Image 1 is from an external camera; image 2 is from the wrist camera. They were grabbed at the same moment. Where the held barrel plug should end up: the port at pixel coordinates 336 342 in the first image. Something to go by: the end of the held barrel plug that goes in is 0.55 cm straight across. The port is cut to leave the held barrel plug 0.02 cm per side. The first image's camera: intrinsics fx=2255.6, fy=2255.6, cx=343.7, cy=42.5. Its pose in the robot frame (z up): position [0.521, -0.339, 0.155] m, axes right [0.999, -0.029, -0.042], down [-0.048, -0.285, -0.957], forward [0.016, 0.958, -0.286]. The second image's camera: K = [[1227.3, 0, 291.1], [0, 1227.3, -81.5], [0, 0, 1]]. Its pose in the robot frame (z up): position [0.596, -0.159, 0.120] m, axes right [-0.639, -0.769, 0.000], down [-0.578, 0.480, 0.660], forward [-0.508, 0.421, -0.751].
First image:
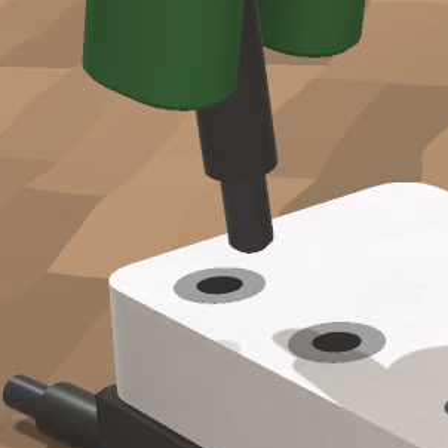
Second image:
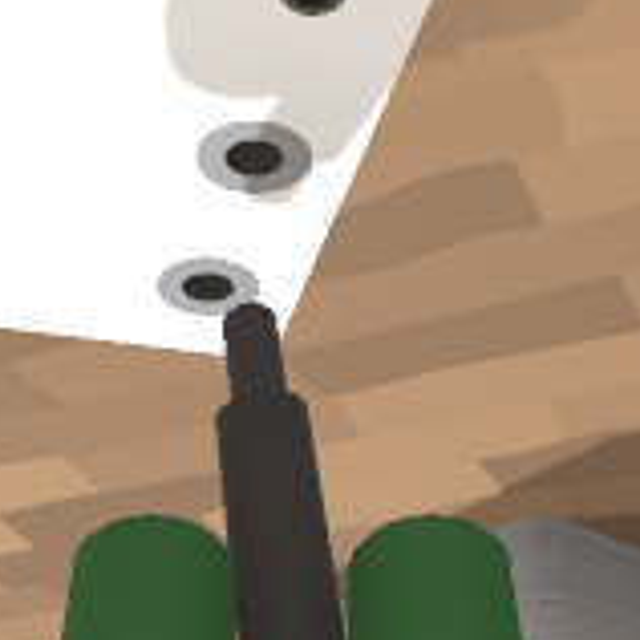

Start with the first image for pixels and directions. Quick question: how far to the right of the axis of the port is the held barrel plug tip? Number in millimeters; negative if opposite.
-9
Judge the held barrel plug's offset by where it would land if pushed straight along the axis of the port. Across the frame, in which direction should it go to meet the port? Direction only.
right
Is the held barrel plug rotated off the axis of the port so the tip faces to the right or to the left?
right
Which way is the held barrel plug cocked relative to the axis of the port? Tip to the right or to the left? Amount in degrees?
right, 4°
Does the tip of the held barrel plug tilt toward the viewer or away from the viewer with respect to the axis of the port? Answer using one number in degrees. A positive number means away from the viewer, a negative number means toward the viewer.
7
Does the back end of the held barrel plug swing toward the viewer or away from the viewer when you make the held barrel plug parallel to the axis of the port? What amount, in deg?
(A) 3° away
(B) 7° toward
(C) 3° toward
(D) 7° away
D
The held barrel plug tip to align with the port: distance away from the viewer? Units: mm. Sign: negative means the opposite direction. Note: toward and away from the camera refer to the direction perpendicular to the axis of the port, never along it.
-9
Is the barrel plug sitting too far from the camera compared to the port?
Yes
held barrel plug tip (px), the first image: (252, 245)
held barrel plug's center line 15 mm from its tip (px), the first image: (236, 134)
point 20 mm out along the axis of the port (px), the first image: (329, 183)
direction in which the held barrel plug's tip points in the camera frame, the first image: [0.10, 0.91, 0.41]
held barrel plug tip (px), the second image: (248, 312)
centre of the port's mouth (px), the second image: (254, 158)
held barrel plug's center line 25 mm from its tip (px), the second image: (282, 570)
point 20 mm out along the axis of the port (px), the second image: (248, 343)
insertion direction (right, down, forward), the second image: [0.00, -0.66, 0.75]
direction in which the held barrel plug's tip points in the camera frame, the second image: [-0.14, -0.63, 0.76]
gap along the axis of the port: 9 mm
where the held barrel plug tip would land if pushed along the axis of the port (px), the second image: (250, 234)
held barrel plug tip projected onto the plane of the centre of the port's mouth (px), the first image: (256, 316)
